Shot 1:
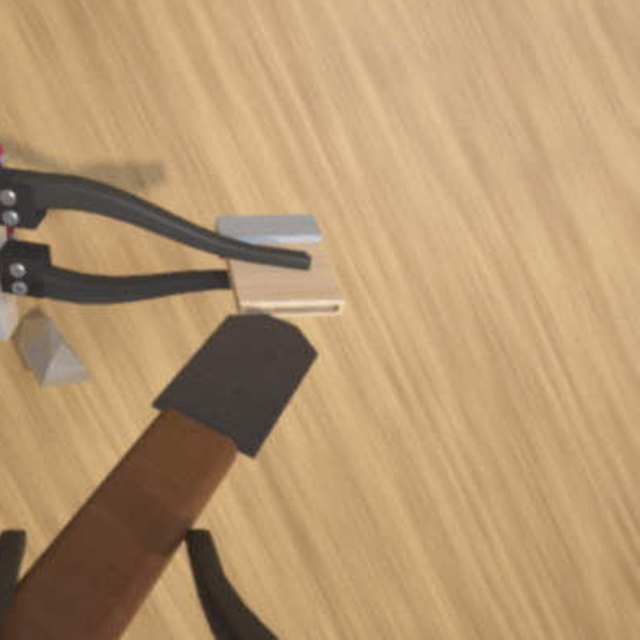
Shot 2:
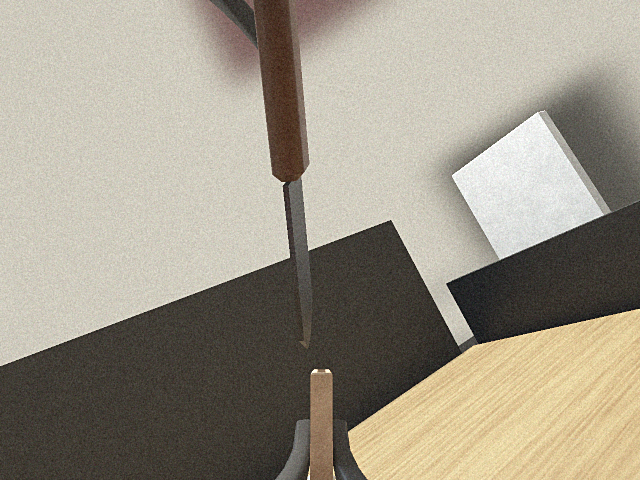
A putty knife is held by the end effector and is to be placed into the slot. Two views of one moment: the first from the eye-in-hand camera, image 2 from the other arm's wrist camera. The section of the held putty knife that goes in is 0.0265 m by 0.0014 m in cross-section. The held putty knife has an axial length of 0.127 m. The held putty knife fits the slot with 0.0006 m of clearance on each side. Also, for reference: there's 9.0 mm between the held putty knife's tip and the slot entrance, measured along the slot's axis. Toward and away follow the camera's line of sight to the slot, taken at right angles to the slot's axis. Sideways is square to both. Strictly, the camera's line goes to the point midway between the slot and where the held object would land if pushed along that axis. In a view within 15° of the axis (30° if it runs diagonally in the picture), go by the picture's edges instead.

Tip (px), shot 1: [282, 320]
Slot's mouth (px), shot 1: [291, 310]
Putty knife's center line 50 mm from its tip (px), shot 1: [201, 430]
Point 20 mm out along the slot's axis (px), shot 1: [307, 357]
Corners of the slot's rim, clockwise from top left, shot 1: [245, 308], [339, 305], [337, 312], [244, 314]
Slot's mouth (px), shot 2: [321, 371]
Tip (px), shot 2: [308, 340]
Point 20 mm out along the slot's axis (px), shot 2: [321, 305]
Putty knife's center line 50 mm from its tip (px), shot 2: [292, 175]
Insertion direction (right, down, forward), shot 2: [0.00, 0.96, -0.29]
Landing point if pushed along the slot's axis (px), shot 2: [308, 371]
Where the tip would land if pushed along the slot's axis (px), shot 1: [275, 300]
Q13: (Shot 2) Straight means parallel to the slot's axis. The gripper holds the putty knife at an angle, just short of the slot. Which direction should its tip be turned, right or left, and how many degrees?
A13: Left, 5 degrees
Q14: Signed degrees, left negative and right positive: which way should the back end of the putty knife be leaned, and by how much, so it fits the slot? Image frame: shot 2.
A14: +5°
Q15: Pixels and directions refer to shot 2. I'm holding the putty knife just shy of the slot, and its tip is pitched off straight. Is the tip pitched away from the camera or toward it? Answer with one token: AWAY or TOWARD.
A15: AWAY
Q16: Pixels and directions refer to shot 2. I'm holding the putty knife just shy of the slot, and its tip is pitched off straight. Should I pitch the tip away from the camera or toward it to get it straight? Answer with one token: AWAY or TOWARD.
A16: TOWARD
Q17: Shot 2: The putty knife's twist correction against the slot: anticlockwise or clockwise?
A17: The twist correction is anticlockwise.
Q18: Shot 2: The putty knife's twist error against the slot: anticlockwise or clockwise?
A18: The twist error is clockwise.
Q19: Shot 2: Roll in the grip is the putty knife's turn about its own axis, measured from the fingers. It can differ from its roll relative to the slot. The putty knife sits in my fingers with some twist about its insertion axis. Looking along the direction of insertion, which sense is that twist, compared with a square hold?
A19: Clockwise
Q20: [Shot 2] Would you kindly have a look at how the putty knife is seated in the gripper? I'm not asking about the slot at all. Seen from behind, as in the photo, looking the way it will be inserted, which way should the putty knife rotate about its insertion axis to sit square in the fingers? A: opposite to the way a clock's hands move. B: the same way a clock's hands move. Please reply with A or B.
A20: A
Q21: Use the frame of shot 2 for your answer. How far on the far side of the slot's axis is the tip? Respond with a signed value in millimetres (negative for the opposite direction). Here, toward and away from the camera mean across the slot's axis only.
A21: -5.0
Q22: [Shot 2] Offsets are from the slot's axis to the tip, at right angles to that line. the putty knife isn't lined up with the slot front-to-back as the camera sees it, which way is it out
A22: forward, toward the camera
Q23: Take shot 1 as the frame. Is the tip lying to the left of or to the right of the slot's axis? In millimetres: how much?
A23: Left, 3.5 mm
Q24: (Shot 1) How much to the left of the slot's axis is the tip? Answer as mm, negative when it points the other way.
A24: 3.5
